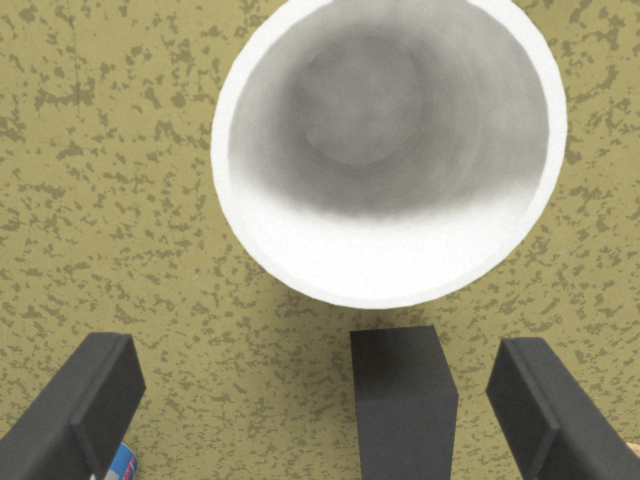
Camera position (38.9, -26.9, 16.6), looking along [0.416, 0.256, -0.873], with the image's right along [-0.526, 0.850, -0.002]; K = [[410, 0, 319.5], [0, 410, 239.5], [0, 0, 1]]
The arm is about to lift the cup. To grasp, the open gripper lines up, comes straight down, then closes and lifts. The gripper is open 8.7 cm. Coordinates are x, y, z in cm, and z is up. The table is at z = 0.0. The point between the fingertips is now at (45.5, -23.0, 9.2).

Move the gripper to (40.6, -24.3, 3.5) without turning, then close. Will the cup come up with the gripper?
Yes.
